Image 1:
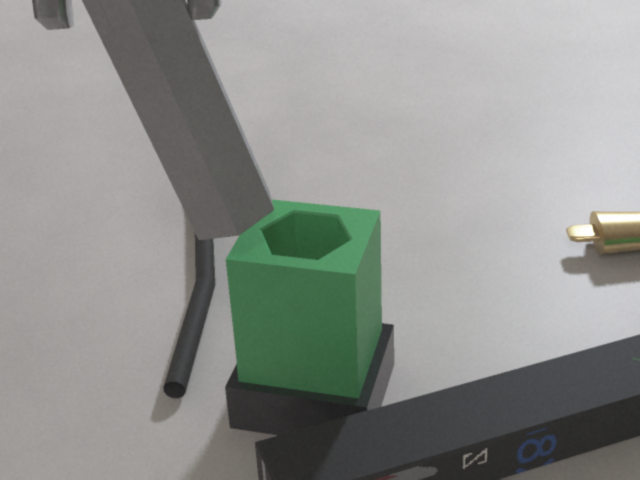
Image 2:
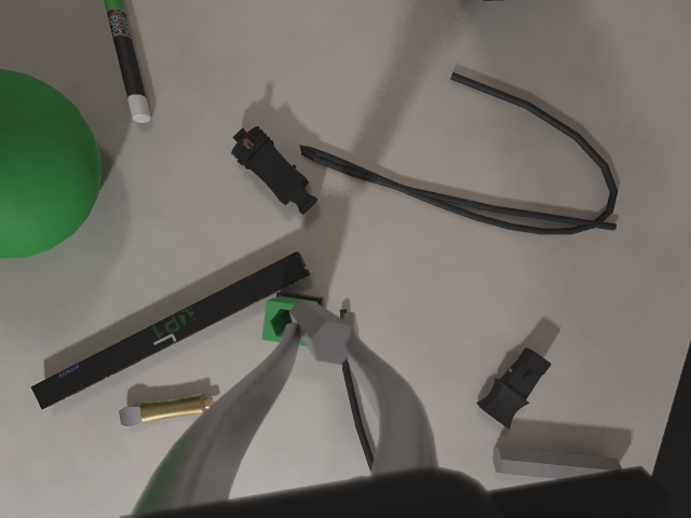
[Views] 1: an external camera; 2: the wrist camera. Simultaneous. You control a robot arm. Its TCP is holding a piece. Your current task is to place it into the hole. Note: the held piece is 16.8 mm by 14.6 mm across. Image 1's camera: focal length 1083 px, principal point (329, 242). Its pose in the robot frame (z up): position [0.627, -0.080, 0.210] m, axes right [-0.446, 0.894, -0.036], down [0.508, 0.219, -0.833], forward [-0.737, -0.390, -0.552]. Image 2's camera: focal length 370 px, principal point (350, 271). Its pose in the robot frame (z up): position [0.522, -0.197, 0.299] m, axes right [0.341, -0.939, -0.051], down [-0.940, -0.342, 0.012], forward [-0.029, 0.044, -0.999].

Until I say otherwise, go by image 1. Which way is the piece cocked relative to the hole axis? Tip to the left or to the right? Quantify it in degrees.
17 degrees right

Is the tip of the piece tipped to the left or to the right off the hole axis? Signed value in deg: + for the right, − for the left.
17
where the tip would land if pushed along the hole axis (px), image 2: (306, 312)
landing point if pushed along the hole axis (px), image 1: (238, 250)

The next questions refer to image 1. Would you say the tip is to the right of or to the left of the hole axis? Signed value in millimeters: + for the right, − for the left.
-12.7

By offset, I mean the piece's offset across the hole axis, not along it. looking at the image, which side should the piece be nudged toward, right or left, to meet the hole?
right
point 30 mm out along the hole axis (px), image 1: (296, 89)
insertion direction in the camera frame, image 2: [0.05, -0.01, 1.00]
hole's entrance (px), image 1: (305, 234)
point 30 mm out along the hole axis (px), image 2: (271, 333)
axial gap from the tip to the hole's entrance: 7.4 mm
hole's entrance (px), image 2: (285, 323)
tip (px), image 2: (304, 314)
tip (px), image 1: (235, 216)
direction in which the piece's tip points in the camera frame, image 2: [-0.26, -0.02, 0.97]

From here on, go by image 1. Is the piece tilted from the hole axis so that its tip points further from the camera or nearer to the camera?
nearer

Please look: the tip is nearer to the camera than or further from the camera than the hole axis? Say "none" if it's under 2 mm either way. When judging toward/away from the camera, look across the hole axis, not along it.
nearer

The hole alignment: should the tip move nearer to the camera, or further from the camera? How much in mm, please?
3.6 mm further

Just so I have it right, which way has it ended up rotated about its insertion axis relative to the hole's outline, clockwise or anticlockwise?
Clockwise
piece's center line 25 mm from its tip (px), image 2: (312, 321)
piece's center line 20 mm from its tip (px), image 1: (191, 121)
